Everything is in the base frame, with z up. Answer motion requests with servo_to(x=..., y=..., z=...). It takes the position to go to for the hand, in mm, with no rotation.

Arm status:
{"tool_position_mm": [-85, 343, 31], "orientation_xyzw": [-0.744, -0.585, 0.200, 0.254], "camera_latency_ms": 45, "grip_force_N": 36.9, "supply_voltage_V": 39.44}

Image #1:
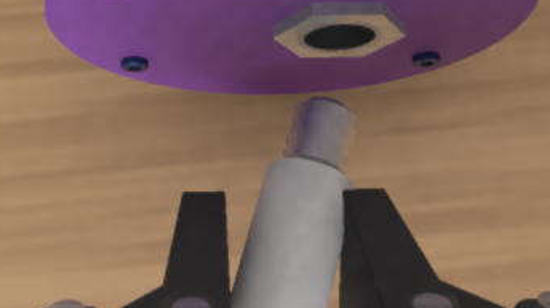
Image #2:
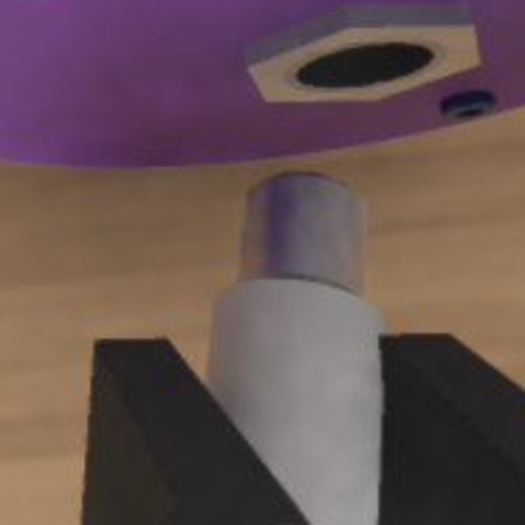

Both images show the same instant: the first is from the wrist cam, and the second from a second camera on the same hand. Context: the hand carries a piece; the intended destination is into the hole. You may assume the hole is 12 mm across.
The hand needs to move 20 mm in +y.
servo_to(x=-85, y=363, z=31)
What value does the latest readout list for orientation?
[-0.744, -0.585, 0.200, 0.254]
